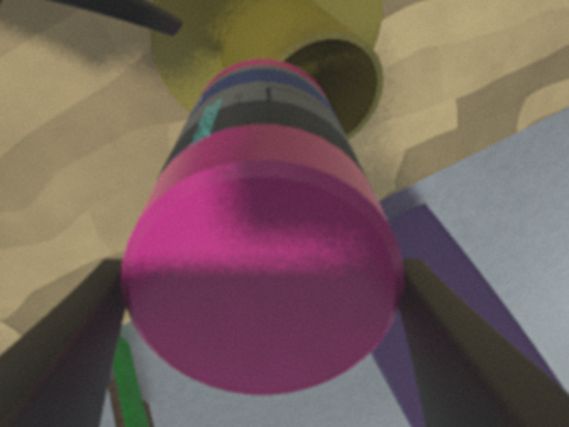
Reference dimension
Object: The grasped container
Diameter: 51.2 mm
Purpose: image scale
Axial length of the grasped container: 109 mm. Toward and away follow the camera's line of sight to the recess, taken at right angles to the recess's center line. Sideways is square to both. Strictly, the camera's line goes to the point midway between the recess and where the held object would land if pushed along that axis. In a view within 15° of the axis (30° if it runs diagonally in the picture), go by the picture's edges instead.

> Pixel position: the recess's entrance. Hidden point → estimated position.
[322, 96]
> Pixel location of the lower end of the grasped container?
[262, 125]
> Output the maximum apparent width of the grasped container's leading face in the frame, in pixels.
126 px
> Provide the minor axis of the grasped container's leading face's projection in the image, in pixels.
120 px
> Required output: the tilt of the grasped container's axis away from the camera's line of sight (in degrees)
16°
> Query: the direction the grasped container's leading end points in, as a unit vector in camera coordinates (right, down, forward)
[0.00, -0.49, 0.87]
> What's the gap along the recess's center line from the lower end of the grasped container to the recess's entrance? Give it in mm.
21 mm
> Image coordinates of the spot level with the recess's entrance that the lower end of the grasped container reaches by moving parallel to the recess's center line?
[245, 99]
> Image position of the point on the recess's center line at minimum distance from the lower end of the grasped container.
[345, 121]
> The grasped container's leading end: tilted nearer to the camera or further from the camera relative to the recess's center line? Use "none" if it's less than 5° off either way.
further
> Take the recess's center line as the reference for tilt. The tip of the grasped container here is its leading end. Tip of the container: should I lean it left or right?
Left.
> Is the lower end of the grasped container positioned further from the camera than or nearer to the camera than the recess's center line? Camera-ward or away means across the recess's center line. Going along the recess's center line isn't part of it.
nearer
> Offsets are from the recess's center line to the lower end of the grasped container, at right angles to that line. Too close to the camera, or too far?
Too close.
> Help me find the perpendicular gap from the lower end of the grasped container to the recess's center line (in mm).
35 mm
